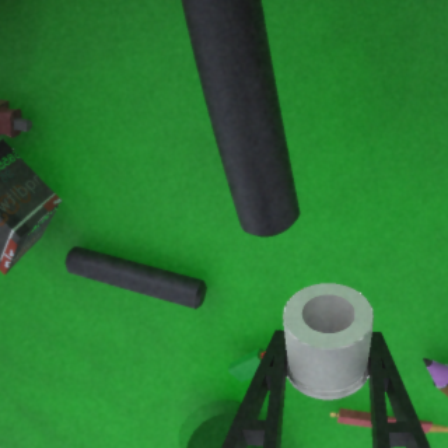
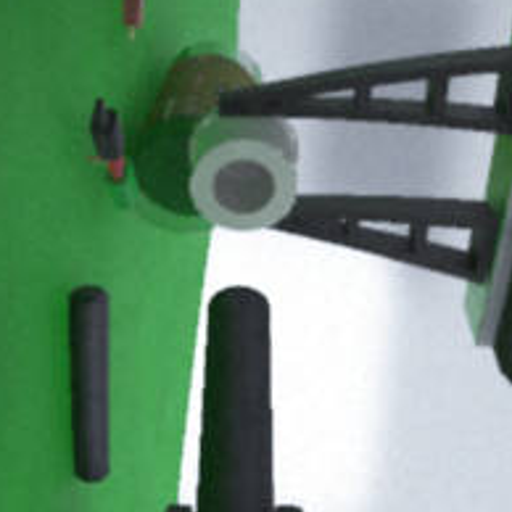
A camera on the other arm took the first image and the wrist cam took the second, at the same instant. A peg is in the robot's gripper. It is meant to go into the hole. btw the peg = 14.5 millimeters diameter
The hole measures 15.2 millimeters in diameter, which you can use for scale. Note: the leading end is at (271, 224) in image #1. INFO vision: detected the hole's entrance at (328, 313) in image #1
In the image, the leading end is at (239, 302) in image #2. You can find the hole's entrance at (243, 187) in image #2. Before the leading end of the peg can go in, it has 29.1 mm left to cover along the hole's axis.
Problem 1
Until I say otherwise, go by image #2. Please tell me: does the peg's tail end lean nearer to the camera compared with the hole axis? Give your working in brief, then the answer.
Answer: Leading end at (239, 302)
50 mm back along its center line: (235, 494)
If it were straight, that would be at (237, 470)
The difference has a component of 26.3 px further from the camera
At about 3.69 px/mm, that's 26.3 / 3.69 = 7.1 mm
Its tail end leans asin(7.1 / 50) = 8° that way, so its leading end points nearer to the camera
So: No
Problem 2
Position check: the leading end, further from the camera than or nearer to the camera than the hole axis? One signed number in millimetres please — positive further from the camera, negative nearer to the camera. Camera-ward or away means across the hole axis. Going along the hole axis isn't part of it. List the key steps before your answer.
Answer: Image #2: leading end at (239, 302), hole at (243, 187)
Image #1: leading end at (271, 224), hole at (328, 313)
Let g be the gap along the axis, d the offset away from image #2's camera, and s the offset to the right in image #2
s ≈ -0.8 mm
In image #2 it looks 25.5 mm out along the axis: 0.45 g + 0.89 d = 25.5
In image #1 it looks 20.9 mm out along the axis: 0.69 g + 0.02 d - 0.73 s = 20.9
Solving: g = 29.0 mm, d = 14.0 mm
So: 14.0
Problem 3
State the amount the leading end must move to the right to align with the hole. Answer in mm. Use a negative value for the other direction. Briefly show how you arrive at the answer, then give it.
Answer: Leading end at (239, 302), hole at (243, 187)
Gap along the axis ≈ 29.1 mm
Pushed straight in, it lands at (239, 236)
Its miss has a component of 3.4 px to the left
Scale that way ≈ 4.06 px/mm
Offset = 3.4 / 4.06 = 0.8 mm
So: 0.8
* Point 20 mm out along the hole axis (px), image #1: (329, 257)
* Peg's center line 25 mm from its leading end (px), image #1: (248, 126)
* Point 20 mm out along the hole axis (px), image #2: (243, 227)
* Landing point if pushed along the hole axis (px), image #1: (280, 309)
